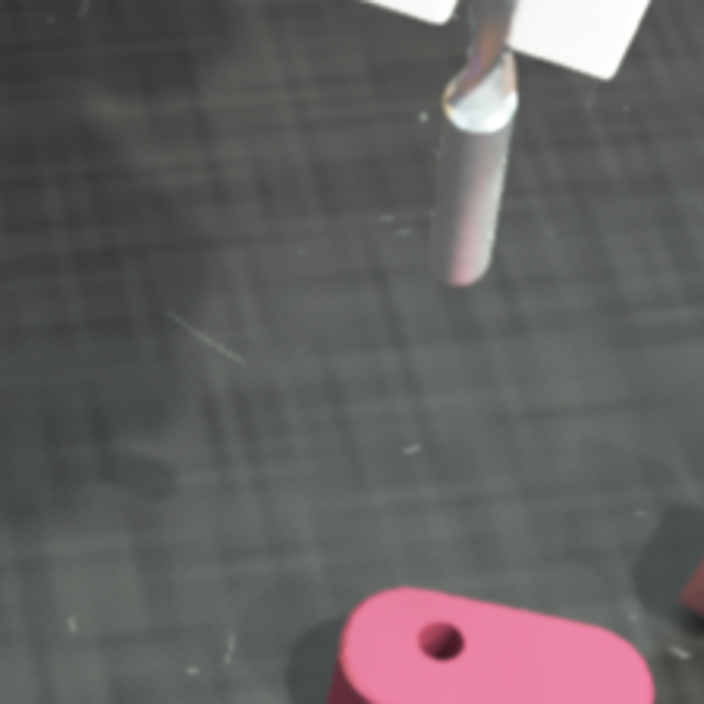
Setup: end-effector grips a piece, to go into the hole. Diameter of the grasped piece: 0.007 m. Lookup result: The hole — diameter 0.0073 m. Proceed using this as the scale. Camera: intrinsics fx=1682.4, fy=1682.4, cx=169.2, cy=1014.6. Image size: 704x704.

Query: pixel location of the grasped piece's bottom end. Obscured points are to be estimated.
x=458, y=260
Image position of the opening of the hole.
x=441, y=641
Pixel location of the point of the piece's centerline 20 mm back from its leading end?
x=473, y=149
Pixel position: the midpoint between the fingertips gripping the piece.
x=491, y=2
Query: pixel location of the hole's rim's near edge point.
x=436, y=660
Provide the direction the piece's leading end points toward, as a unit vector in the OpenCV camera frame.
[0.09, 0.13, 0.99]
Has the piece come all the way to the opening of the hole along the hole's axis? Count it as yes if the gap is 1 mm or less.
No
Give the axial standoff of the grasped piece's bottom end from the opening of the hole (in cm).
6.36
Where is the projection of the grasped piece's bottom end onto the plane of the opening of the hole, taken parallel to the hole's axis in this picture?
x=374, y=602
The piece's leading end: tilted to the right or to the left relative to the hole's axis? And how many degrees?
3° right
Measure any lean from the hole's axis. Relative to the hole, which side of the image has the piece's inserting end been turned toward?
Right
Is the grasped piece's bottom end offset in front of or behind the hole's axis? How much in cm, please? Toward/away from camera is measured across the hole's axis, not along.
0.38 cm behind
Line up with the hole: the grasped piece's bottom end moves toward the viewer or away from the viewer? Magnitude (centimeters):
0.38 cm toward
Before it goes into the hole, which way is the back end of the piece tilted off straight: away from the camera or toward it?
The back end is tilted 18° toward the camera.
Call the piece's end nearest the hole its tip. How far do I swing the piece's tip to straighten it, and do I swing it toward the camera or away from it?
18°, toward the camera
